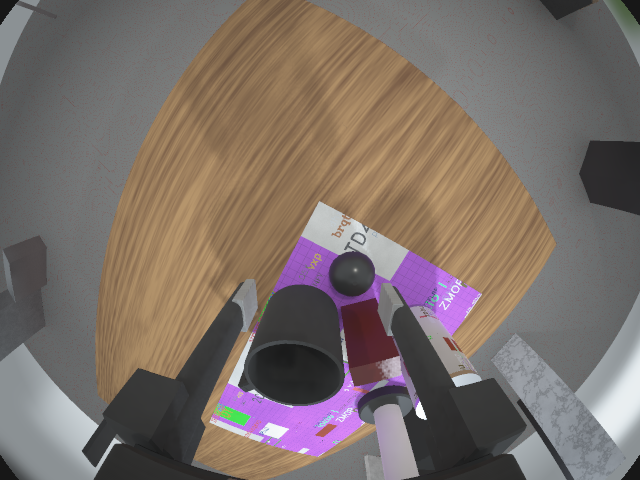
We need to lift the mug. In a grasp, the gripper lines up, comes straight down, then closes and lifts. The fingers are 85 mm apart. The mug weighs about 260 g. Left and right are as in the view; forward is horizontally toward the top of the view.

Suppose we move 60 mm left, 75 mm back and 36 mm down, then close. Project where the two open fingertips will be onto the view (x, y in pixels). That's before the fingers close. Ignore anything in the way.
[218, 339] and [300, 347]

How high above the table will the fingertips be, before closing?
59 mm

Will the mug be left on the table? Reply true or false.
false
